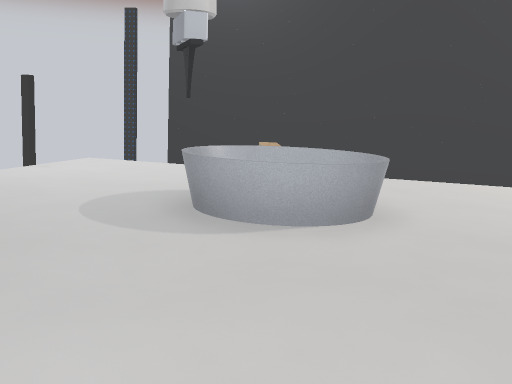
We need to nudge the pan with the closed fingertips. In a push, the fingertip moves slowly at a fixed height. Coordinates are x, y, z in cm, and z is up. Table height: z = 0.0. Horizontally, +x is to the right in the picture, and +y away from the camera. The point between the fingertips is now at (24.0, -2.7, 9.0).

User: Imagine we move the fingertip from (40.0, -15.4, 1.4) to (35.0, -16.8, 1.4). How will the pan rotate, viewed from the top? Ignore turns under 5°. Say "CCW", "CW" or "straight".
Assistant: CCW
